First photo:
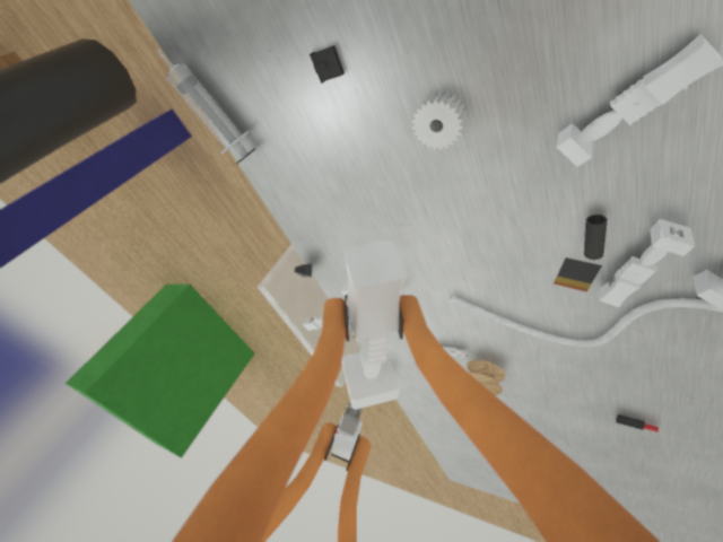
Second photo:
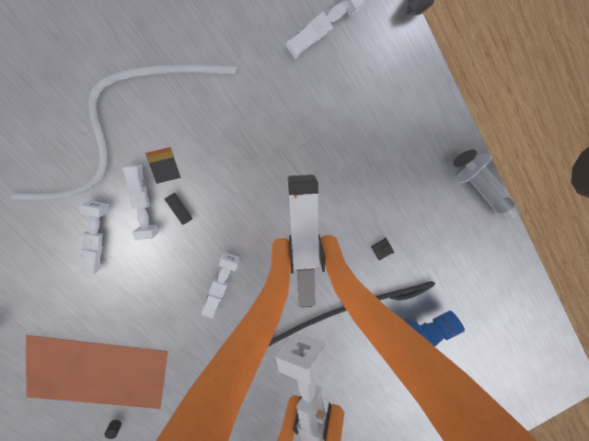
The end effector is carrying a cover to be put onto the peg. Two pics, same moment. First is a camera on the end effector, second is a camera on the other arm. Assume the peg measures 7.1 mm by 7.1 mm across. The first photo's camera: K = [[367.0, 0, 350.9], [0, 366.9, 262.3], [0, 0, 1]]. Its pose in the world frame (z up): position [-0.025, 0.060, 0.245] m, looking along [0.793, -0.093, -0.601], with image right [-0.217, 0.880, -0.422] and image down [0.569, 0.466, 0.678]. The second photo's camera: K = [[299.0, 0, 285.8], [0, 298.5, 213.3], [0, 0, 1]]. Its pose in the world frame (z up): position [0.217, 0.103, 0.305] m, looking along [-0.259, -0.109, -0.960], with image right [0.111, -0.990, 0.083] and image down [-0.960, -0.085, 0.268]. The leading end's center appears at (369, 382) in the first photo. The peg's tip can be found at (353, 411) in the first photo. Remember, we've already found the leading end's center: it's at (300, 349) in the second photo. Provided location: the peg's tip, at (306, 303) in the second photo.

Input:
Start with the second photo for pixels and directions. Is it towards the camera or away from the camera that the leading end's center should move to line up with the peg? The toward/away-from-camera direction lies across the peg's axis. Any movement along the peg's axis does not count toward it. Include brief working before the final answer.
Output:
The second photo: leading end at (300, 349), peg at (306, 303)
The first photo: leading end at (369, 382), peg at (353, 411)
Let g be the gap along the axis, d the offset away from the second photo's camera, and s the offset to the right in the second photo
s ≈ -3.5 mm
In the second photo it looks 21.2 mm out along the axis: 0.8 g - 0.59 d - 0.01 s = 21.2
In the first photo it looks 12.1 mm out along the axis: 0.37 g + 0.92 d + 0.07 s = 12.1
Solving: g = 28.0 mm, d = 2.1 mm
Answer: towards
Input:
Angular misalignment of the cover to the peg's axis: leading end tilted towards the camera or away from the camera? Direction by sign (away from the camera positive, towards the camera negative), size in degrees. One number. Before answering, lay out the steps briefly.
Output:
Leading end at (300, 349)
50 mm back along its center line: (314, 425)
If it were straight, that would be at (304, 422)
The difference has a component of 3.4 px towards the camera
At about 1.88 px/mm, that's 3.4 / 1.88 = 1.8 mm
Its tail end leans asin(1.8 / 50) = 2° that way, so its leading end points away from the camera
Answer: +2
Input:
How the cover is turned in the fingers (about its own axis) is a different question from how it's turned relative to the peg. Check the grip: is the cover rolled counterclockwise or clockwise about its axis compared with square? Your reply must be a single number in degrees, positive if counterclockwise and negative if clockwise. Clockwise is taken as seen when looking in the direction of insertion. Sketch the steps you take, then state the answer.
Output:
Across its leading end, its midline runs from (285, 343) to (317, 355)
Square in the fingers, that would run from (283, 346) to (319, 352)
So it's rolled about 12° counterclockwise
Answer: +12
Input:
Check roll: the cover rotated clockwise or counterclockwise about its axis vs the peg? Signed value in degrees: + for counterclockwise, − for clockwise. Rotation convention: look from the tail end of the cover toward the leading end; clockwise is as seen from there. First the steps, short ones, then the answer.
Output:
Across its leading end, its midline runs from (285, 343) to (317, 355)
Matched to the peg, that would run from (281, 352) to (320, 346)
So it's rolled about 34° counterclockwise
Answer: +34
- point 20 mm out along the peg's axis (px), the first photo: (357, 392)
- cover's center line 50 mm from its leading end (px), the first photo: (372, 308)
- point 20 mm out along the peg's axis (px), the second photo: (308, 339)
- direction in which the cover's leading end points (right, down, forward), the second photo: [-0.16, -0.94, -0.30]
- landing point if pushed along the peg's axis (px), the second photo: (298, 300)
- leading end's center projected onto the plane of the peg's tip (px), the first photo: (361, 409)
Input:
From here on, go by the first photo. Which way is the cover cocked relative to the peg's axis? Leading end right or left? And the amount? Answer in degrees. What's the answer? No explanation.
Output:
right, 6°
